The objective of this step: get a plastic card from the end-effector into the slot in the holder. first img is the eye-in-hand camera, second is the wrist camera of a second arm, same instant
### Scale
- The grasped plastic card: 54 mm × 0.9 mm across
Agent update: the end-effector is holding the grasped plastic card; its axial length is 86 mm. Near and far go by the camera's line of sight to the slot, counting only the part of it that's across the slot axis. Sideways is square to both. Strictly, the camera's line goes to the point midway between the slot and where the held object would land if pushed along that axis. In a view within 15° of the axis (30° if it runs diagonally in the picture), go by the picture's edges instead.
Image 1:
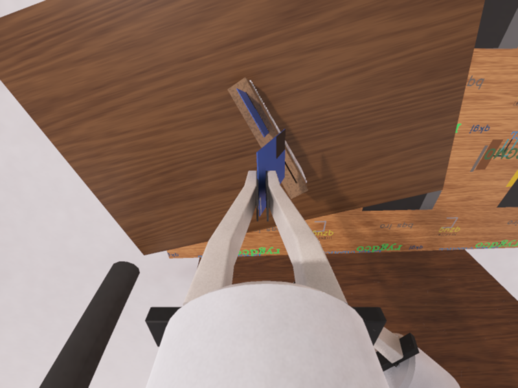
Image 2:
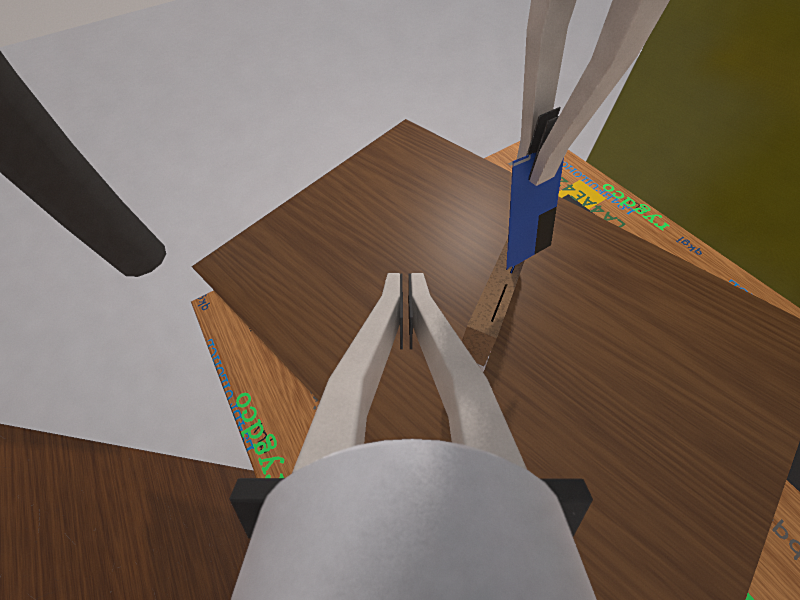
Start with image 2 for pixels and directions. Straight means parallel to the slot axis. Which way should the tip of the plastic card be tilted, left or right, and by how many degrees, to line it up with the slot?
Left, 15 degrees

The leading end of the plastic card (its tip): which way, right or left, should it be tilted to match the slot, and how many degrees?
Left, 15°

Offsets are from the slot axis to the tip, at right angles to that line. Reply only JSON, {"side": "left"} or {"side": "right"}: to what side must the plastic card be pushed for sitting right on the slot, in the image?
{"side": "left"}

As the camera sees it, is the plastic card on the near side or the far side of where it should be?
the far side

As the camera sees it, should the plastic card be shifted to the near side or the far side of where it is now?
the near side

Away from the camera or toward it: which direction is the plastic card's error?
Away from the camera.

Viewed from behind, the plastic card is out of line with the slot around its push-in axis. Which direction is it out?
Clockwise

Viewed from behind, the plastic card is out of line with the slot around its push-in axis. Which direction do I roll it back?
Counterclockwise

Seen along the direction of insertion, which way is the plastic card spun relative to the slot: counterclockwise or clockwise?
It's spun clockwise.
